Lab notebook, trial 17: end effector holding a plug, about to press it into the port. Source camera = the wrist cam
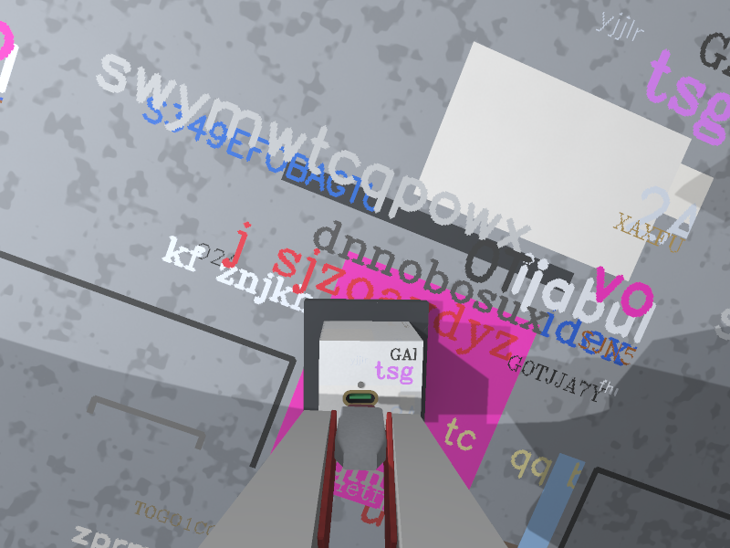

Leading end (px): (361, 408)
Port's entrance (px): (360, 398)
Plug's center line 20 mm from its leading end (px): (360, 437)
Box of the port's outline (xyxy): [346, 393, 374, 403]
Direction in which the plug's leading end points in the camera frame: [0.00, -0.01, 1.00]
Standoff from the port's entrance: 7.9 mm
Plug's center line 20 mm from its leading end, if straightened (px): (364, 443)
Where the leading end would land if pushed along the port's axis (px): (360, 397)
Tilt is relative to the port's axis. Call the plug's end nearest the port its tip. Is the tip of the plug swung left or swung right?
It's swung right.
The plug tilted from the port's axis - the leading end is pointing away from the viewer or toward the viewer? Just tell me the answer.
Away
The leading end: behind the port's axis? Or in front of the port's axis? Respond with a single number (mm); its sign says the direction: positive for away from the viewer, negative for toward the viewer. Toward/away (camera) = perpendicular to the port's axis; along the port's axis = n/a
-0.3
